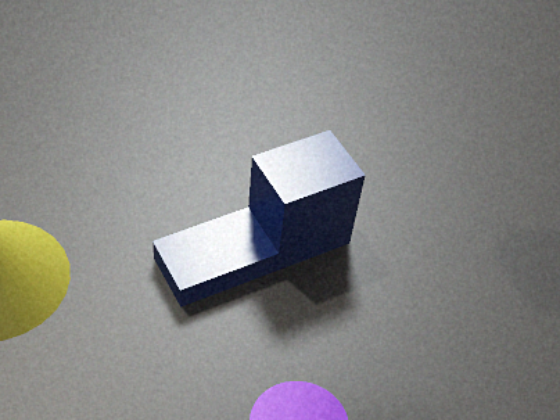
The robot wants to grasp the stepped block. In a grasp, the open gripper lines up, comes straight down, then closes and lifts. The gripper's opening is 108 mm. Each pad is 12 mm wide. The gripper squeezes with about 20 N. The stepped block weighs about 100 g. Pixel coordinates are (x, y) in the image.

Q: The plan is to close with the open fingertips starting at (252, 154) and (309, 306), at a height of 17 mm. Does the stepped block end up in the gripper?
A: Yes
